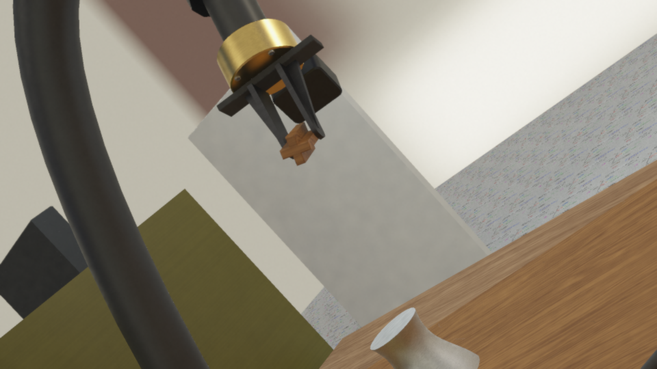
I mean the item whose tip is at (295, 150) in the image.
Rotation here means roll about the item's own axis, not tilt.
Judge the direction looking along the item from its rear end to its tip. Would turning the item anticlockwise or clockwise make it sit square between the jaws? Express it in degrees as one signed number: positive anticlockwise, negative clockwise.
-15
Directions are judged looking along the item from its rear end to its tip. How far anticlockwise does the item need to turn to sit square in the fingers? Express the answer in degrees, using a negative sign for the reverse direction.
-15
